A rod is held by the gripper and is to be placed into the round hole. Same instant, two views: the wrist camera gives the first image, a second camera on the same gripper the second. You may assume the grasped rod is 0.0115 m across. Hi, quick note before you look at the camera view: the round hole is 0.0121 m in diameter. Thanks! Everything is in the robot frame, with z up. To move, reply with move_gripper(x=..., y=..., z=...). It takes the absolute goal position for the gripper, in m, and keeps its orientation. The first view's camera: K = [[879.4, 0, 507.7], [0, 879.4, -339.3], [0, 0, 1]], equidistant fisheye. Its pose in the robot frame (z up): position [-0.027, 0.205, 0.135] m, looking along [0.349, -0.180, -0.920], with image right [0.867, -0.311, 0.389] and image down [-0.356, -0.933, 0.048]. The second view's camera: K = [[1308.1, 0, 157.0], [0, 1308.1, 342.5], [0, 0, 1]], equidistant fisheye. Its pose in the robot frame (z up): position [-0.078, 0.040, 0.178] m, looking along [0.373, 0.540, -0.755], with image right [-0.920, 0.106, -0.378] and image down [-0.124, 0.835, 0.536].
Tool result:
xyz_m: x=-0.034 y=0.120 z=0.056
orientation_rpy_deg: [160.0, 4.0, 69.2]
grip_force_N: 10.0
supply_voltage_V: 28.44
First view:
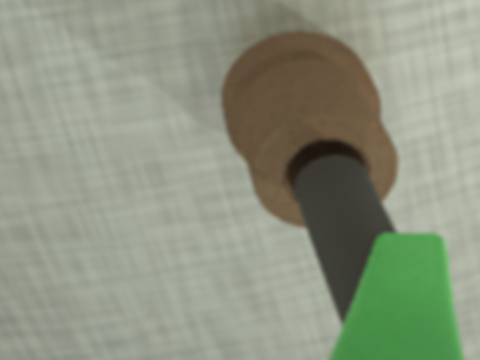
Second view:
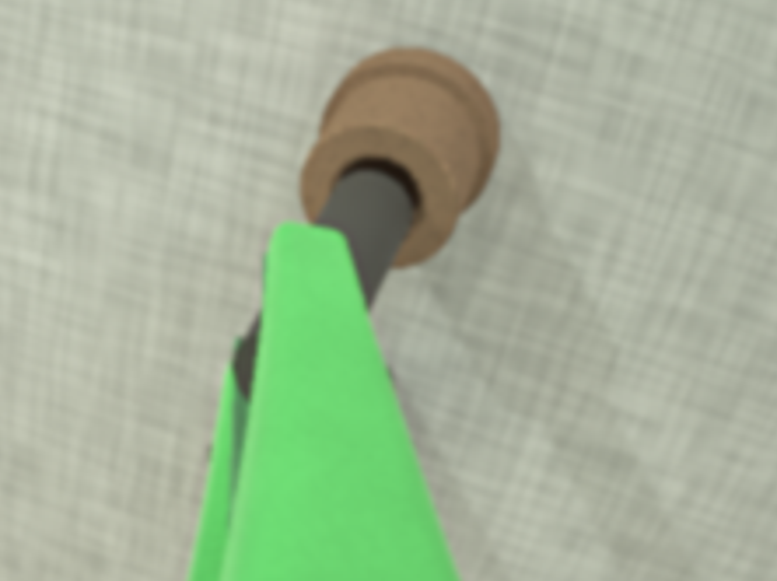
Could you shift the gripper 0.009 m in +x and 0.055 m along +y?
move_gripper(x=-0.025, y=0.175, z=0.056)
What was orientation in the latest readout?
[160.0, 4.0, 69.2]
